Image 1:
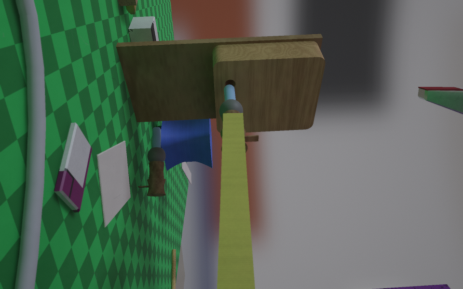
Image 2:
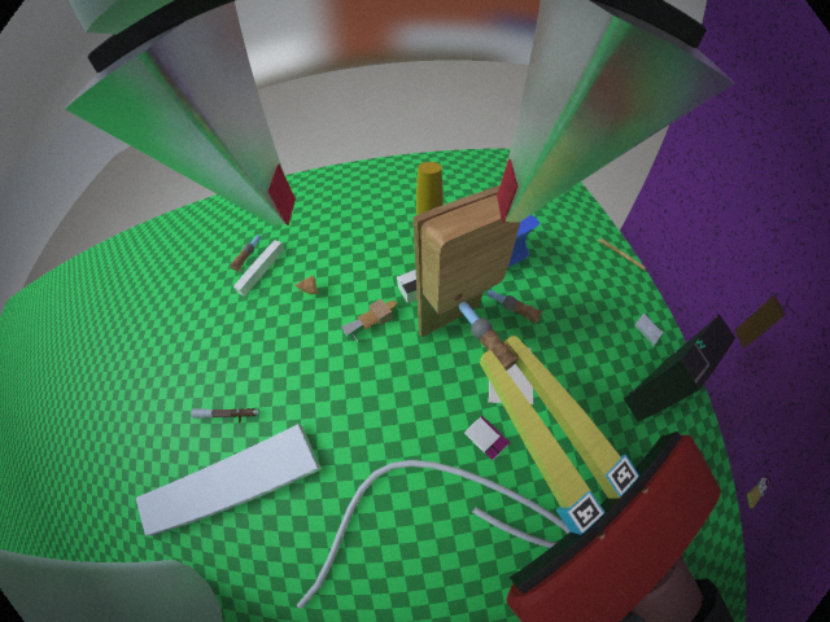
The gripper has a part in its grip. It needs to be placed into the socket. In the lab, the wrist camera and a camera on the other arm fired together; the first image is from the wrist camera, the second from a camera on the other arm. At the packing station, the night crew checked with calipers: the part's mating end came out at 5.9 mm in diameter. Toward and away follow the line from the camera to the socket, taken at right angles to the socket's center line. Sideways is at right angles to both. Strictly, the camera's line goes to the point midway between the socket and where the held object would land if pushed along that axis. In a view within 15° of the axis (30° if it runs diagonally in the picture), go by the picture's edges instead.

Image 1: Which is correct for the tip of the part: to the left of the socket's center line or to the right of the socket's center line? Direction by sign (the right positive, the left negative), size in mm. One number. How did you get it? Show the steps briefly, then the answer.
Tip at [229, 88], socket at [230, 84]
Gap along the axis ≈ 4.9 mm
Pushed straight in, it lands at [228, 82]
Its miss has a component of 1.4 px to the left
Scale that way ≈ 1.75 px/mm
Offset = 1.4 / 1.75 = 0.8 mm
Answer: -0.8
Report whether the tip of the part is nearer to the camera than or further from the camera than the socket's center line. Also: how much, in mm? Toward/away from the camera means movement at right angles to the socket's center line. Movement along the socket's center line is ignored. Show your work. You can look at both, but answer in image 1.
Image 1: tip at [229, 88], socket at [230, 84]
Image 2: tip at [461, 304], socket at [458, 297]
Let g be the gap along the axis, d the offset away from image 1's camera, and s the offset to the right in image 1
s ≈ -0.8 mm
In image 1 it looks 2.1 mm out along the axis: 0.58 g + 0.81 d = 2.1
In image 2 it looks 4.6 mm out along the axis: 0.9 g + 0.17 d - 0.41 s = 4.6
Solving: g = 4.9 mm, d = -0.9 mm
Answer: 0.9 mm nearer
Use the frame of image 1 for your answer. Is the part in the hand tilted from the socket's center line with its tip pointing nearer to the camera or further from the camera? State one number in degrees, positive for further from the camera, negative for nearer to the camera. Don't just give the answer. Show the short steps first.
If it were straight, the part would be seen about 36° from end-on
It's seen about 36° from end-on
Its back end leans 36 - 36 = 0°
Answer: 0
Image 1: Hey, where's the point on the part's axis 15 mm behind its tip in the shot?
[230, 104]
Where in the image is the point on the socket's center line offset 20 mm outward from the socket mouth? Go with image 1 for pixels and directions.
[232, 106]
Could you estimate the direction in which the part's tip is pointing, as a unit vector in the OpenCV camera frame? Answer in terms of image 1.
[-0.06, -0.71, 0.70]
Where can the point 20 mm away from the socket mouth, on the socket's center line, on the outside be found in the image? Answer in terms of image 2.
[478, 321]
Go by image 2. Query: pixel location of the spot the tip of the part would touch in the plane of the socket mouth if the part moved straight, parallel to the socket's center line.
[457, 298]
